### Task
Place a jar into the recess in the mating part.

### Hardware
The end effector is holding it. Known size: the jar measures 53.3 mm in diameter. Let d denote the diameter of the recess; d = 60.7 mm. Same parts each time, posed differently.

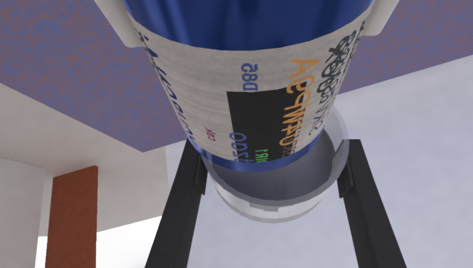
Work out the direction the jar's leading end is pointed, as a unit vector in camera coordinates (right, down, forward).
[0.04, 0.50, 0.86]

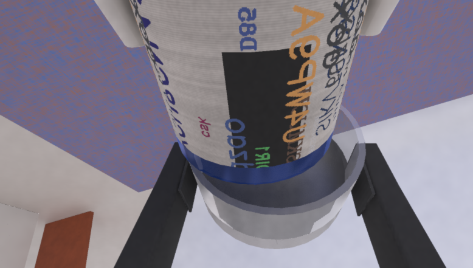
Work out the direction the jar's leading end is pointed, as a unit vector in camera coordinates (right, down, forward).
[0.04, 0.71, 0.70]

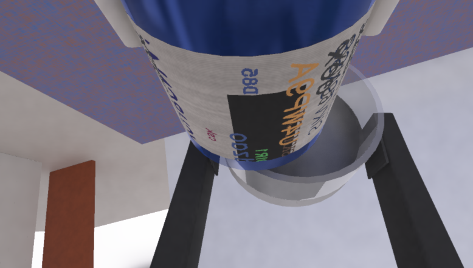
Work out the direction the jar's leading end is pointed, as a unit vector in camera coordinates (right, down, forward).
[0.04, 0.48, 0.88]

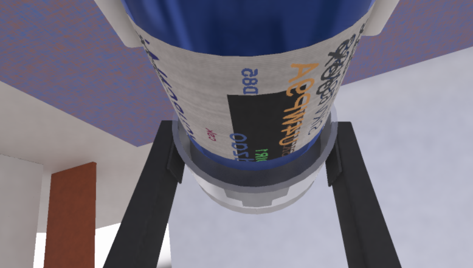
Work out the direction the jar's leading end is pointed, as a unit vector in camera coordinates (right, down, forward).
[0.04, 0.48, 0.88]

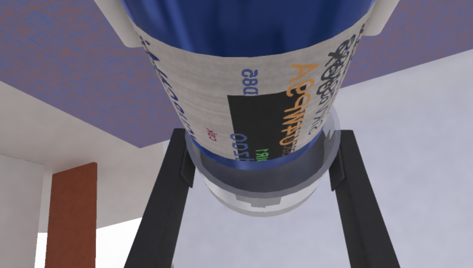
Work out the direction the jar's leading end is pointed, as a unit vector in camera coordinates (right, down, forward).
[0.05, 0.47, 0.88]

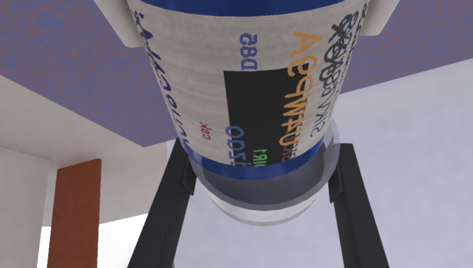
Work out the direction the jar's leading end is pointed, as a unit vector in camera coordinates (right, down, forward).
[0.02, 0.63, 0.78]

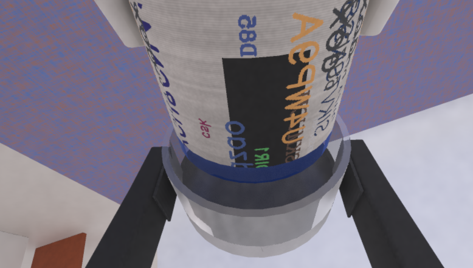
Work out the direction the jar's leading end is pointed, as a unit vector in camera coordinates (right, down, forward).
[0.04, 0.69, 0.72]
